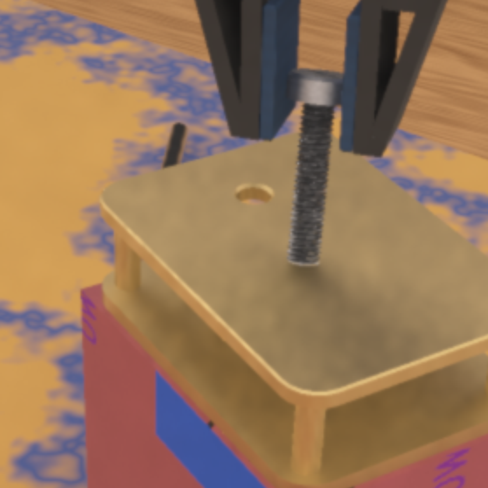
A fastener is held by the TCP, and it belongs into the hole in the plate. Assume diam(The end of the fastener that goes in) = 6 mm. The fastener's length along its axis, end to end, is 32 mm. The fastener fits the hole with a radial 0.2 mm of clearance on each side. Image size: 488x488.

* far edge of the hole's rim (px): [254, 184]
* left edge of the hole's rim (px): [237, 192]
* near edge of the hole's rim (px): [253, 202]
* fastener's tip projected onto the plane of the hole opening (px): [302, 267]
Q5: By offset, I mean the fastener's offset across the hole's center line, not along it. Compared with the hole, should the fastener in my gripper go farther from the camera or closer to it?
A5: It should go farther from the camera.
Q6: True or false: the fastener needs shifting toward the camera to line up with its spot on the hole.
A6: False
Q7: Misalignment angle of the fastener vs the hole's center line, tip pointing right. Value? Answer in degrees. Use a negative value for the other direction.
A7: -2
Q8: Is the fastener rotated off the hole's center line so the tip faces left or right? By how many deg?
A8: left, 2 deg
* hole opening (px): [254, 193]
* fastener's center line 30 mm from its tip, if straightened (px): [314, 105]
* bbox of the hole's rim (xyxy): [237, 184, 271, 202]
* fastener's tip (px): [302, 261]
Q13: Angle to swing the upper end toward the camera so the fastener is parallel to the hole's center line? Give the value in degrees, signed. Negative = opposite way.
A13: 20
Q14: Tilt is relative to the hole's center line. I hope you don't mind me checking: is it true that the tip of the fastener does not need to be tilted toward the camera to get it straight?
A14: Yes
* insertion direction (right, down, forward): [-0.06, 0.74, 0.67]
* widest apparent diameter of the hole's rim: 34 px
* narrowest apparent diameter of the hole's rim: 18 px
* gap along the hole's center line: 1.1 mm
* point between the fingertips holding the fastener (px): [316, 129]
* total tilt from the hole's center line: 20 deg
